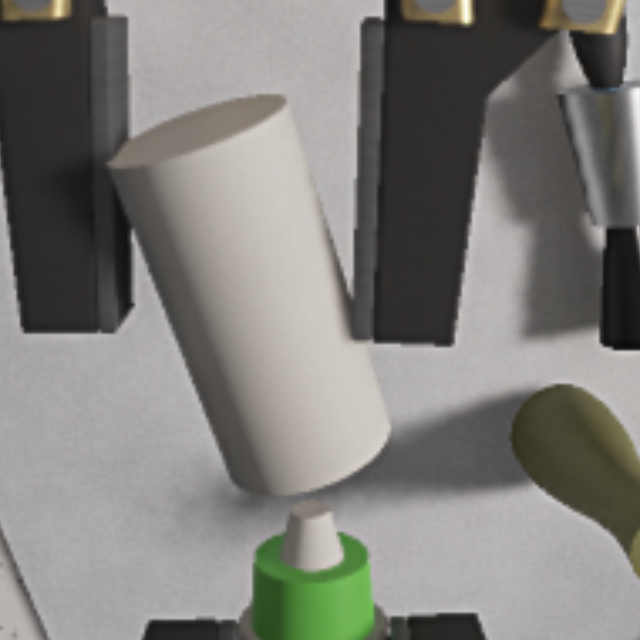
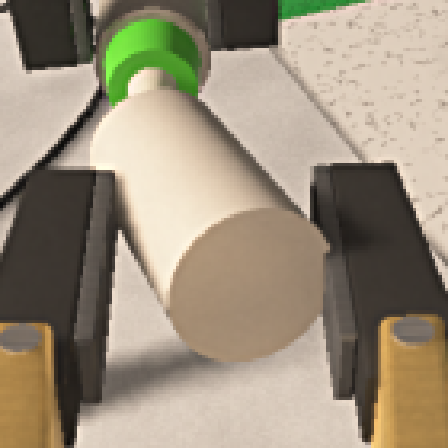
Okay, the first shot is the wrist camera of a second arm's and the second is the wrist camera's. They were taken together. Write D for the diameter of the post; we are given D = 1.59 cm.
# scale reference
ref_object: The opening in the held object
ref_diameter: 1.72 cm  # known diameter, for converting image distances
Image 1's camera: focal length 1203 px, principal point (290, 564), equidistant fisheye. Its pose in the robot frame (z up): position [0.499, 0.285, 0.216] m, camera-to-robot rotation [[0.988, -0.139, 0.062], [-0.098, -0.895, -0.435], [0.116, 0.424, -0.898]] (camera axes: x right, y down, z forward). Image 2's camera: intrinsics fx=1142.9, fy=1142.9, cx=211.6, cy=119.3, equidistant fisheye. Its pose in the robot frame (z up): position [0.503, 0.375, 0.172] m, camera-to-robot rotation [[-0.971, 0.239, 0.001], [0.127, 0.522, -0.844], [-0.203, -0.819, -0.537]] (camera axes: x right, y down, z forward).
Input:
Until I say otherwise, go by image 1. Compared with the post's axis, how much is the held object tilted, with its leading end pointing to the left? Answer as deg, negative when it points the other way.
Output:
-16
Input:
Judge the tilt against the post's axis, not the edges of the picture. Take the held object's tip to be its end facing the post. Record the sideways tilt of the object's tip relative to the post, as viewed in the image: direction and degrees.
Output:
Right, 16°
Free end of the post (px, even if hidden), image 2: (153, 110)
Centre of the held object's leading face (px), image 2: (156, 153)
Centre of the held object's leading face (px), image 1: (309, 448)
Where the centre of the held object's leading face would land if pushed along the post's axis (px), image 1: (310, 496)
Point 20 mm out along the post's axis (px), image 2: (154, 180)
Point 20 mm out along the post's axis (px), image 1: (306, 353)
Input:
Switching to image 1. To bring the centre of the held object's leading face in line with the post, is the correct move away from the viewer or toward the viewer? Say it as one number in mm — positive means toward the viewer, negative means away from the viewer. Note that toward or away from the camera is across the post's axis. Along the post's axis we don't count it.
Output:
3.8
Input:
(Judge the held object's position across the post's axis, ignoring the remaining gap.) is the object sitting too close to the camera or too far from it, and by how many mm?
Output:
too far from the camera, 3.8 mm
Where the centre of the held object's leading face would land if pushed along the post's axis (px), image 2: (155, 131)
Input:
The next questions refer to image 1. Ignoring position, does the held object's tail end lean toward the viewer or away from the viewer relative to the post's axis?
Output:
Toward
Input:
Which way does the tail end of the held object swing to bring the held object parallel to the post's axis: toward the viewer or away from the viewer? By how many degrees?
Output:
Away, 6°
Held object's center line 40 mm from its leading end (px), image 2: (247, 280)
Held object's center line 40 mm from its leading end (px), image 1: (201, 144)
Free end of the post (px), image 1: (310, 509)
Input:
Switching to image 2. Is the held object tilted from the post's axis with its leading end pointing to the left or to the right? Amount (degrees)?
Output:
Left, 15°
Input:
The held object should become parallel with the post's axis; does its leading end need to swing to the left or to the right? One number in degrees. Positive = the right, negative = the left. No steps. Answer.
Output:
15
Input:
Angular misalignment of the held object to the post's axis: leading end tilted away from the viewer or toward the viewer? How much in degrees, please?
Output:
Away, 8°
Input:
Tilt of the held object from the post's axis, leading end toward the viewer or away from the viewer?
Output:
Away
